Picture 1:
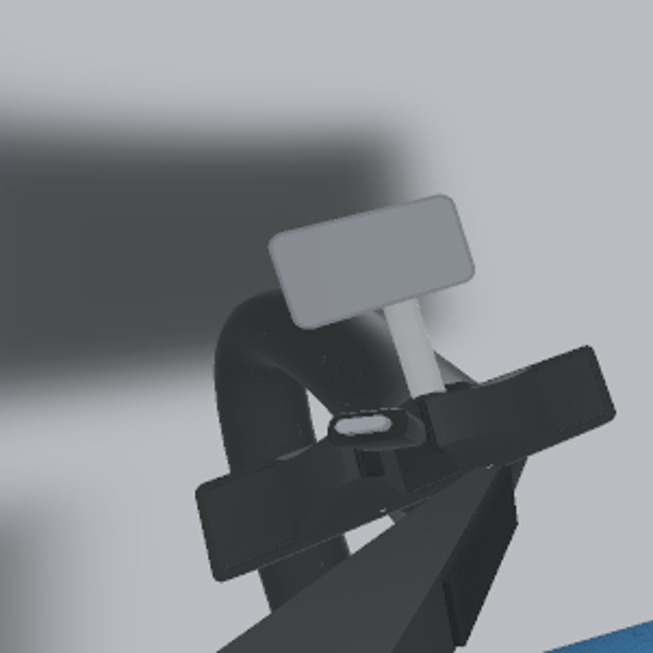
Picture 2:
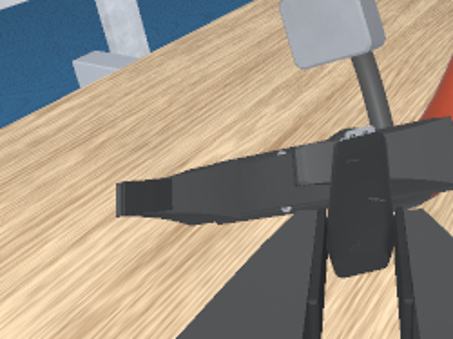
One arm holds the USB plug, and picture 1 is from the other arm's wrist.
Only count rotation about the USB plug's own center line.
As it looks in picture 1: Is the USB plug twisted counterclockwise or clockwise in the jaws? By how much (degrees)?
Clockwise, 16 degrees
